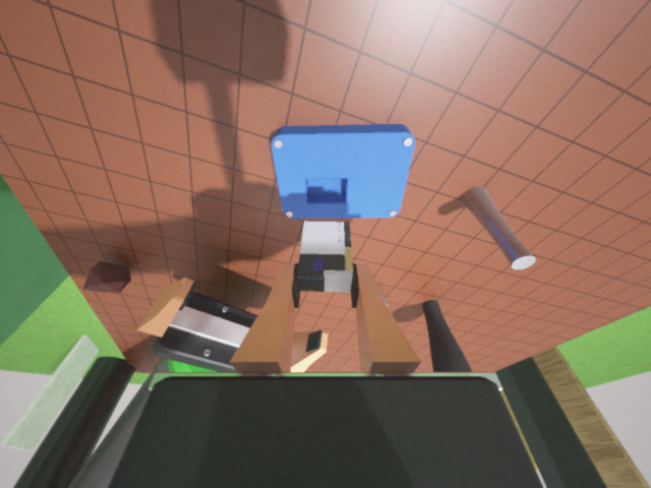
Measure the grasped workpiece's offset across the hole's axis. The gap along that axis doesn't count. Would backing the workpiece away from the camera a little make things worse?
Yes

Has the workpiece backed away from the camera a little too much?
Yes
